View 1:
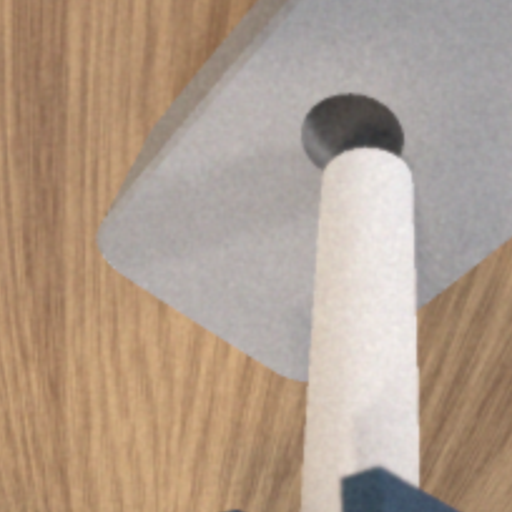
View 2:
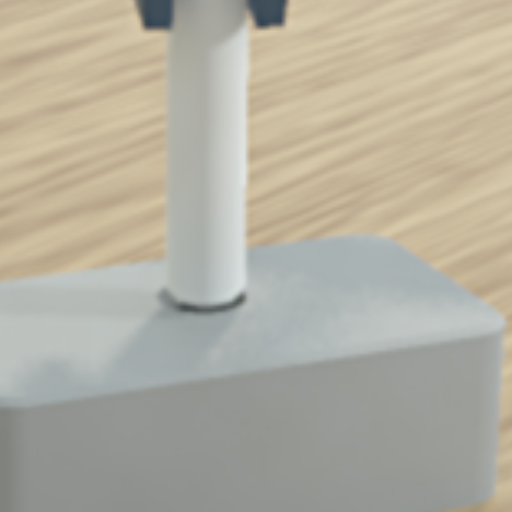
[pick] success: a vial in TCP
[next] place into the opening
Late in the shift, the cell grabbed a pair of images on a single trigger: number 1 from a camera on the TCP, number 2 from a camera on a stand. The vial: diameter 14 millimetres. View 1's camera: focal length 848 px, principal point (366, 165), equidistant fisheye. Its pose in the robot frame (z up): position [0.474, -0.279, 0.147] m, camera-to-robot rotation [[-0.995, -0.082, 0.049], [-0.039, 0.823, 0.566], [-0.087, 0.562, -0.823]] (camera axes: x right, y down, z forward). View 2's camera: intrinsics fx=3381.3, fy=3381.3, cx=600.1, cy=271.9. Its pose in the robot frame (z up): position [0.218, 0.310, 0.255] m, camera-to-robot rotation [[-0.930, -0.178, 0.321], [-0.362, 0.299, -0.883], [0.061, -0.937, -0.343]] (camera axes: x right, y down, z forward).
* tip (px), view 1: (367, 176)
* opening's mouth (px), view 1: (352, 138)
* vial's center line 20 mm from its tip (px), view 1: (365, 277)
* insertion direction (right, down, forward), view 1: [0.09, -0.56, 0.82]
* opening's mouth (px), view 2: (201, 296)
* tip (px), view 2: (204, 288)
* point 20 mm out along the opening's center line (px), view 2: (203, 193)
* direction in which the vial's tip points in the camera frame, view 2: [-0.07, 0.85, 0.52]
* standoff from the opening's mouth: 4 mm
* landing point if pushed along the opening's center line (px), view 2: (204, 307)
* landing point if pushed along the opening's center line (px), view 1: (369, 163)

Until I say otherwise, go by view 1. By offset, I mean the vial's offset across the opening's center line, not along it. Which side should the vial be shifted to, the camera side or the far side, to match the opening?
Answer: The camera side, 4 mm.

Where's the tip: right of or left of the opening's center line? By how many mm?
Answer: 3 mm right

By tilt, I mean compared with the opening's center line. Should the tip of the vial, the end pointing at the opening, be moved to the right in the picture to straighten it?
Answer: Yes

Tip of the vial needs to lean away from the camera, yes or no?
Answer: Yes

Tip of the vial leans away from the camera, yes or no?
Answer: No

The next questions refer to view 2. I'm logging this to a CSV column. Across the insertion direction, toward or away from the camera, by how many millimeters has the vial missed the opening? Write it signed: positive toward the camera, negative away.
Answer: 5

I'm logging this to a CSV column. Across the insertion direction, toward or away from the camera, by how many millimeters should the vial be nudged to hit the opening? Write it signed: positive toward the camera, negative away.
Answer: -5
